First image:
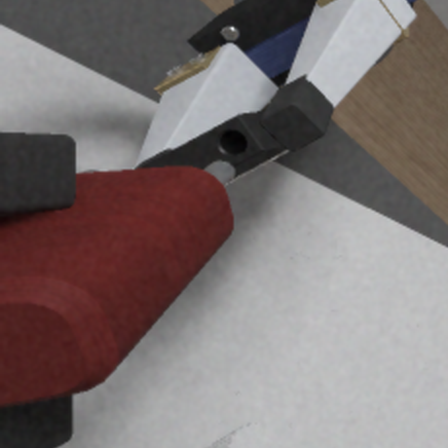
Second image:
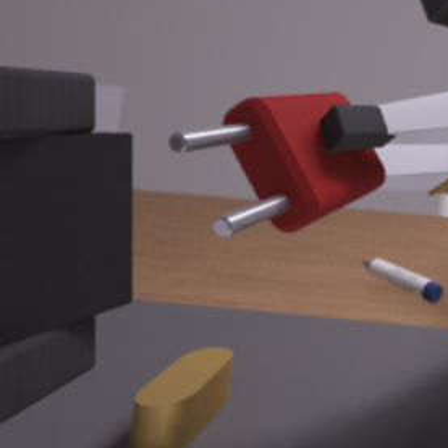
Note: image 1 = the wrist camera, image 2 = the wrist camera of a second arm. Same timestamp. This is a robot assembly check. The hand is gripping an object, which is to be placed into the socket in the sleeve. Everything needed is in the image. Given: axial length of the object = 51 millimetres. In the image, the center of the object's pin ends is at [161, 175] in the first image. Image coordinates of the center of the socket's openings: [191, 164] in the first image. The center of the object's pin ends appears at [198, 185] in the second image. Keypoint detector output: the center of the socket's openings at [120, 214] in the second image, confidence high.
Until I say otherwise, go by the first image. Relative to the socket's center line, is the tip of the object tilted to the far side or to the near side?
far side
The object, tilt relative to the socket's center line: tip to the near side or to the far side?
far side
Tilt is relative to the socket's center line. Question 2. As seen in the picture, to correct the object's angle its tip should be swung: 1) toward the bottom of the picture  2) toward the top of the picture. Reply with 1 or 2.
1
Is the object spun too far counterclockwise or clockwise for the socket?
Clockwise
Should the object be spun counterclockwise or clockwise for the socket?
Counterclockwise
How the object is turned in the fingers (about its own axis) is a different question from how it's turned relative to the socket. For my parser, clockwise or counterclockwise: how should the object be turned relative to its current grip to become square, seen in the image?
clockwise
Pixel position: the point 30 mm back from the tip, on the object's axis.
[40, 257]
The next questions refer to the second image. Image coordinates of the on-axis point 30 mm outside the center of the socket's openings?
[285, 185]
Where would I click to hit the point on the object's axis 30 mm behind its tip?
[304, 156]
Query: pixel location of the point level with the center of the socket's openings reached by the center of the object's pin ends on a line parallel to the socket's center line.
[117, 197]
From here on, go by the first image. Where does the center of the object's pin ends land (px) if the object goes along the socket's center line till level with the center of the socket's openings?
[207, 163]
